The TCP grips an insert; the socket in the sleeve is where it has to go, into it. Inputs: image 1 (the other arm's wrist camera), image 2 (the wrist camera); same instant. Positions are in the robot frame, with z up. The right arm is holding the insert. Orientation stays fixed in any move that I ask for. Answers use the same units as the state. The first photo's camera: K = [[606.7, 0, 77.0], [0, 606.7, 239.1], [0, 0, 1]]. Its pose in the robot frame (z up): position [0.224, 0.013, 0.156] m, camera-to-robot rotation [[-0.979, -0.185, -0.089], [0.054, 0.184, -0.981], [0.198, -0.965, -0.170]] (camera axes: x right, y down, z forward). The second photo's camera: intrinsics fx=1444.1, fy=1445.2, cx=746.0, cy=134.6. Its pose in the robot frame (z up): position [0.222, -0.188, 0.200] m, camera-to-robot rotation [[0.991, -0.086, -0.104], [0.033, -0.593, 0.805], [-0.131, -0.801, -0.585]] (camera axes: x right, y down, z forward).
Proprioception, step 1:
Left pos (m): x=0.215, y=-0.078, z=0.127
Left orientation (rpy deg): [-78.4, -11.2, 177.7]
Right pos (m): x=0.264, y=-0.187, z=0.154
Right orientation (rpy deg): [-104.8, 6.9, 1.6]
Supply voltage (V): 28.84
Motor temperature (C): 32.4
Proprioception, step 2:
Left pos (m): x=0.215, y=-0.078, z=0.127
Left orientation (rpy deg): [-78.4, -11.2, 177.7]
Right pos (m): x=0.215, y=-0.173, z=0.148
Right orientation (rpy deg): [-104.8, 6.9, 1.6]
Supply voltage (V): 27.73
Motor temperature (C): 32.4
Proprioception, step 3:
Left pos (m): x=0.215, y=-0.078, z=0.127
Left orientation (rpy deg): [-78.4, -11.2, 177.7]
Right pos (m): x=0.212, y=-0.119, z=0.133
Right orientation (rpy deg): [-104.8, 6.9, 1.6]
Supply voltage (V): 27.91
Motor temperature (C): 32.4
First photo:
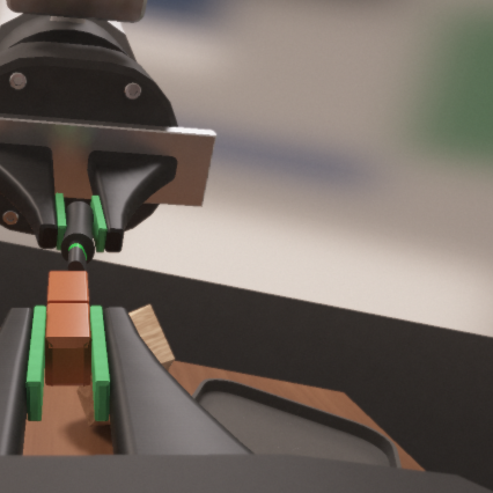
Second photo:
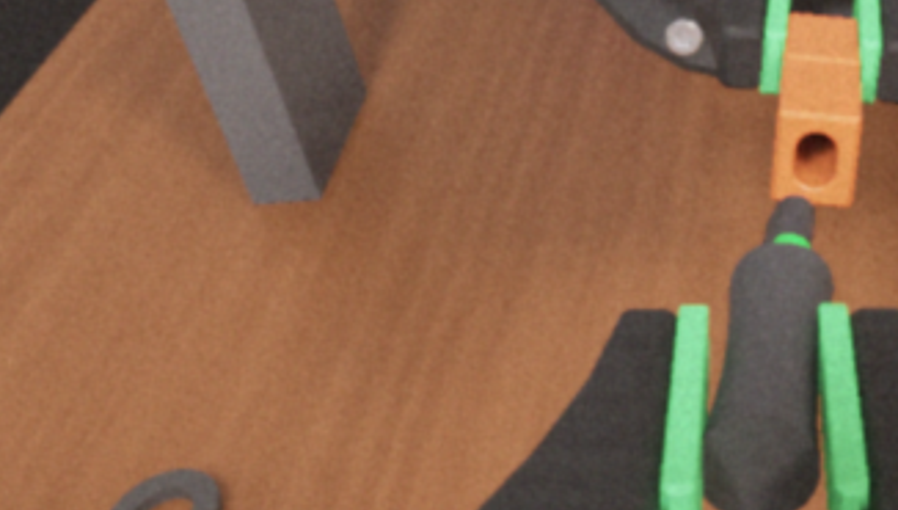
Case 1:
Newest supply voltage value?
27.91 V
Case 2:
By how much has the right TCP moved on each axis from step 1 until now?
x=-0.052, y=0.068, z=-0.021
